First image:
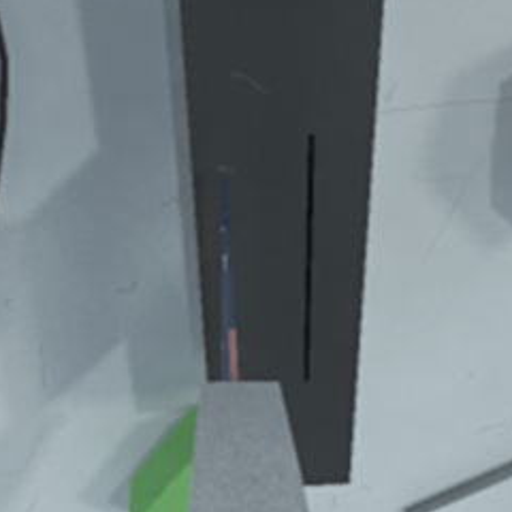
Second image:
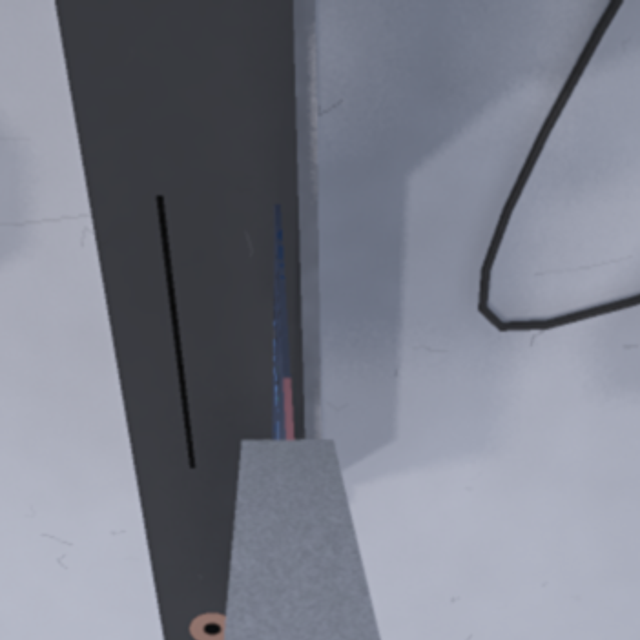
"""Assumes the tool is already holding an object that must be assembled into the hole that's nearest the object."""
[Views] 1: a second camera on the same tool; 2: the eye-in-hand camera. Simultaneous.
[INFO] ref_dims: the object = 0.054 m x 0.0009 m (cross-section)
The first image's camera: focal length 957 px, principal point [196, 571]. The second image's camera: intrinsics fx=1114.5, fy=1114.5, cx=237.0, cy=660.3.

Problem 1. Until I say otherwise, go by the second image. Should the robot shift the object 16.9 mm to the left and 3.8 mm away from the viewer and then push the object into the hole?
Not yet. Roll the object 3° anticlockwise, as seen from its rear end. Then make that move, and push it straight in.
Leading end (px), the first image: [224, 313]
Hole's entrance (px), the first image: [308, 270]
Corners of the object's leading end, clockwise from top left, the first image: [222, 186], [227, 186], [225, 416], [221, 416]
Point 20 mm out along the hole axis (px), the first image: [317, 327]
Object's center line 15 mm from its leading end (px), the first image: [226, 358]
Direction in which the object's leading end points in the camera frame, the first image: [0.00, -0.74, 0.67]
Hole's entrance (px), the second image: [177, 345]
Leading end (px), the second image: [275, 359]
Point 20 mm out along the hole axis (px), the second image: [173, 412]
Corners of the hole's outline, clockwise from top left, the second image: [156, 202], [164, 201], [195, 463], [189, 464]
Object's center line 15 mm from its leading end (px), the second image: [278, 412]
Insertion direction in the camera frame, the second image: [0.00, -0.74, 0.67]
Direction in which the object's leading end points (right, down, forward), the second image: [0.00, -0.74, 0.67]
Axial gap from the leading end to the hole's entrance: 9.9 mm
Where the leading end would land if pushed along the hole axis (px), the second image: [274, 328]
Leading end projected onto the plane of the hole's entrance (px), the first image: [223, 286]
